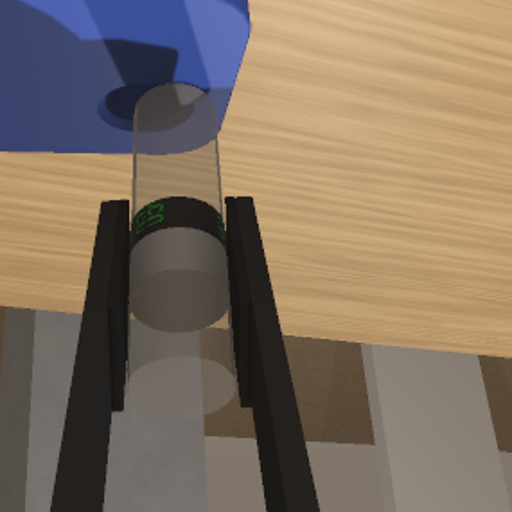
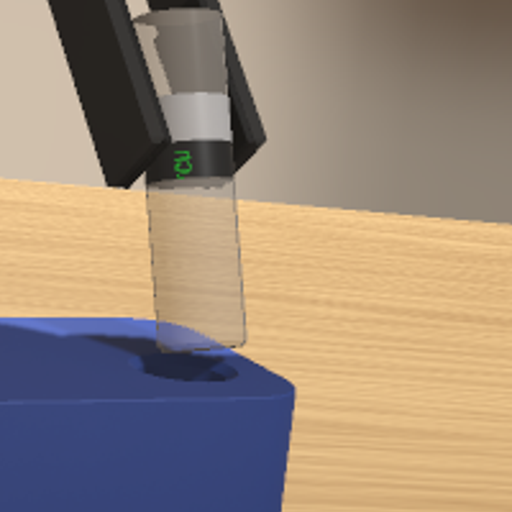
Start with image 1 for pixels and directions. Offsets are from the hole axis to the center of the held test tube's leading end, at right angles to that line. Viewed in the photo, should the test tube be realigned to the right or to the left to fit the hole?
Left

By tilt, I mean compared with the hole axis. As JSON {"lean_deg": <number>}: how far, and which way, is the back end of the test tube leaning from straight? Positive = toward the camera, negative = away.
{"lean_deg": 18}

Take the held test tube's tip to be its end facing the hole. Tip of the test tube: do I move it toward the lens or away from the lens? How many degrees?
Toward the lens, 18°

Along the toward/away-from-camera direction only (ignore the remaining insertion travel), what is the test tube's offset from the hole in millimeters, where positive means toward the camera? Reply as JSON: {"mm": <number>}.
{"mm": 3}

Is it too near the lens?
Yes

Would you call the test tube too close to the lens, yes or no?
Yes
